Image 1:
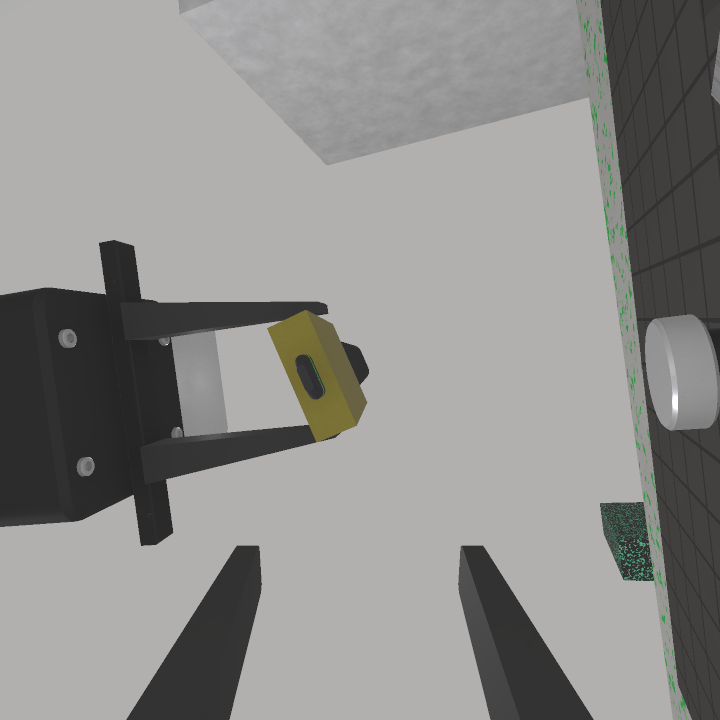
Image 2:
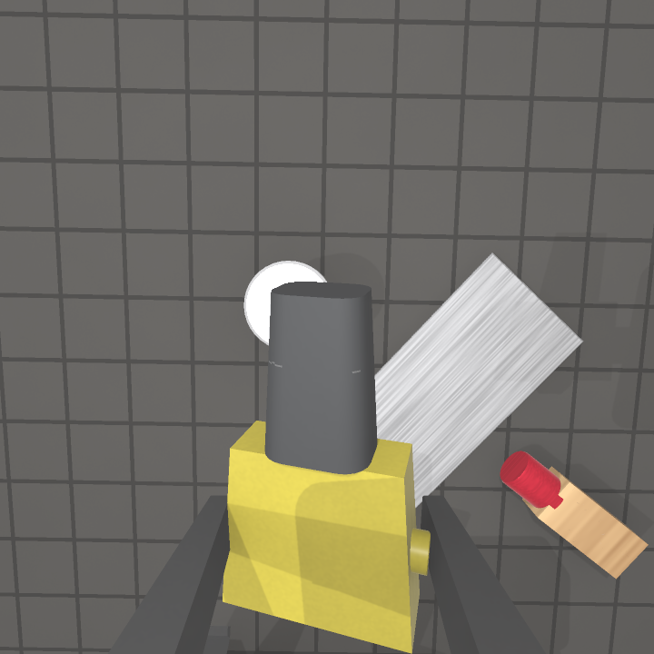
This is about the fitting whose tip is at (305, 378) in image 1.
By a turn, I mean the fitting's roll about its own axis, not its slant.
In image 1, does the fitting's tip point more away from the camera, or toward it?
Toward
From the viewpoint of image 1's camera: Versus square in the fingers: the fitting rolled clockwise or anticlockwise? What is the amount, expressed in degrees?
17° anticlockwise
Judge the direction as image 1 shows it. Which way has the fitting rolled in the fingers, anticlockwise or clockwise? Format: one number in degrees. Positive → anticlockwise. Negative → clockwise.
17
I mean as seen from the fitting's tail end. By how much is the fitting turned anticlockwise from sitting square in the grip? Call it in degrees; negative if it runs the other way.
-17
